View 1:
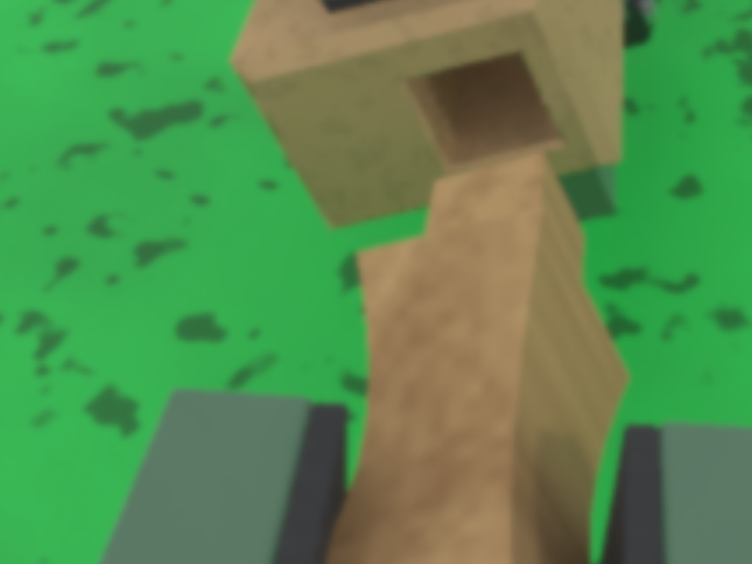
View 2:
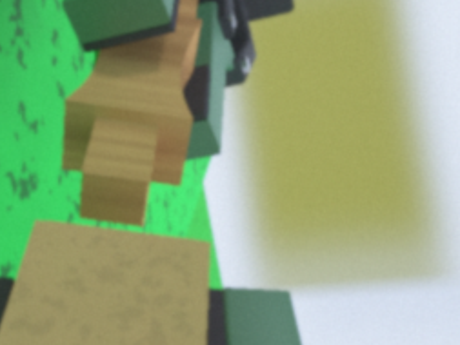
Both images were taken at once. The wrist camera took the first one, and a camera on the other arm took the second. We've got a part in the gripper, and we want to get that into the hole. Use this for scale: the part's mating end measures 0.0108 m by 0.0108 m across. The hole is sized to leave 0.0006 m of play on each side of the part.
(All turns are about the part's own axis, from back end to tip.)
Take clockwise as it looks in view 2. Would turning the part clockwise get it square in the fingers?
no
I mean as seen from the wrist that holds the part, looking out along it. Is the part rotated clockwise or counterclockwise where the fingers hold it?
counterclockwise
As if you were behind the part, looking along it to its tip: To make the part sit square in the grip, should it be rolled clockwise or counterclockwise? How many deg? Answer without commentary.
clockwise, 25°
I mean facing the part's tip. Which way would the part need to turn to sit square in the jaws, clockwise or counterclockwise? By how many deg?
counterclockwise, 25°
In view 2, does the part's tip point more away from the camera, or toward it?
toward
